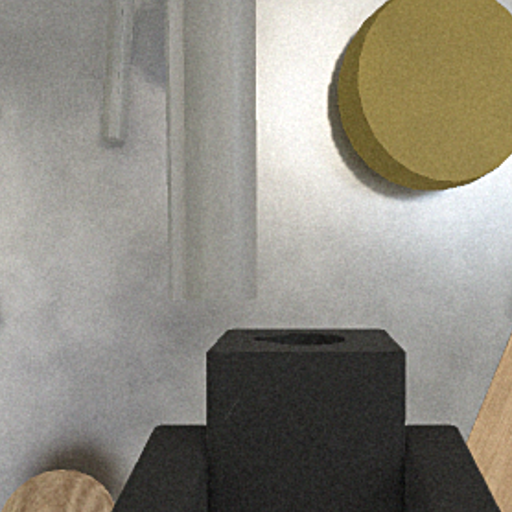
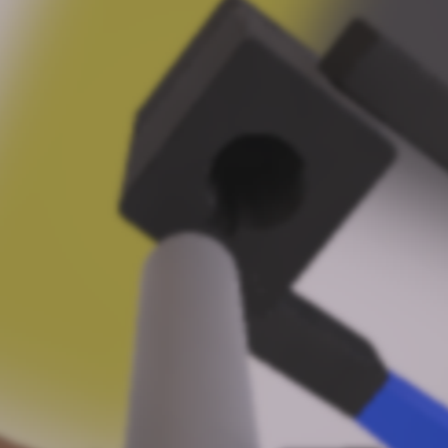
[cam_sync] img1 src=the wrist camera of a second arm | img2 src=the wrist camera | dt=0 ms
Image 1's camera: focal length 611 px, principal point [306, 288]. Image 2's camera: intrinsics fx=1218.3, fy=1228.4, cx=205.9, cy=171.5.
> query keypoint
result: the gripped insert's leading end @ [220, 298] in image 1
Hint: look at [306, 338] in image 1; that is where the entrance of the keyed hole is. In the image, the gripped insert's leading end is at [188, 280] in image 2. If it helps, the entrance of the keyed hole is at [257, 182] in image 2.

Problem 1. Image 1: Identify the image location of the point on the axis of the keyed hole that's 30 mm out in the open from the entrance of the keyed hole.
[306, 140]

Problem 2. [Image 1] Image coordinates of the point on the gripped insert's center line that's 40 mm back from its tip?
[217, 31]

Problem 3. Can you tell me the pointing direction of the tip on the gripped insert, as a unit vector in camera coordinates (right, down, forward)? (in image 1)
[0.00, 1.00, 0.06]

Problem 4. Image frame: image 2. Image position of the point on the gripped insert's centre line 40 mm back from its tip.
[191, 432]

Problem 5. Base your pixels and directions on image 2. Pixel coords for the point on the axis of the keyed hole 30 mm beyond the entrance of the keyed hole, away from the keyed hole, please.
[275, 259]

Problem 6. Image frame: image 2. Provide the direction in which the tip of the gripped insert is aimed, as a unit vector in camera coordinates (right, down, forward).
[-0.02, -0.24, 0.97]

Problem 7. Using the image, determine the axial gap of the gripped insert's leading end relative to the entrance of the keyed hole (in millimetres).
6.2 mm

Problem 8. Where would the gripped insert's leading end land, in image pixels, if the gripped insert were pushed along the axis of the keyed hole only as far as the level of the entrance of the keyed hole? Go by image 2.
[188, 263]

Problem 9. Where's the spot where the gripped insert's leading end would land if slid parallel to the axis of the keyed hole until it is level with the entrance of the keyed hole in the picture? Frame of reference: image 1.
[220, 338]

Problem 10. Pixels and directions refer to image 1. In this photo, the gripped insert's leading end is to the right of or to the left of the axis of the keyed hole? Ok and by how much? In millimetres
Left, 13.2 mm

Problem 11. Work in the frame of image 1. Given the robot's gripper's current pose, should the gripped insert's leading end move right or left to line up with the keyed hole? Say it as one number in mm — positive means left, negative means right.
-13.2

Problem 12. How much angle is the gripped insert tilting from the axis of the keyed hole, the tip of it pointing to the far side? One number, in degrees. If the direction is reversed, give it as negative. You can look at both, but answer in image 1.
0.0

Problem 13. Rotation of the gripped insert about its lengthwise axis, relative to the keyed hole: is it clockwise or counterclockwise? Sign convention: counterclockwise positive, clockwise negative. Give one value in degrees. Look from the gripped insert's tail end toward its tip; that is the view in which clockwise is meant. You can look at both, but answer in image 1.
24.1

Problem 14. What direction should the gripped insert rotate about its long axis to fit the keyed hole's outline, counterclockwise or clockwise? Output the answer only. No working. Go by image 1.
Clockwise

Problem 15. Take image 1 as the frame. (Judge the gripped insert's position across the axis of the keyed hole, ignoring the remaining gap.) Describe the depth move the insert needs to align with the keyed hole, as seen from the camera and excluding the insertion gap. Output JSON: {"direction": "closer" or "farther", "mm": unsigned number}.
{"direction": "closer", "mm": 1.4}

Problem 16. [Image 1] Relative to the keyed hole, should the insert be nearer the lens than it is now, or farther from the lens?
Nearer

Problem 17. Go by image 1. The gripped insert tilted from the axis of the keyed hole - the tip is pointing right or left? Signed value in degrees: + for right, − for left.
0.0
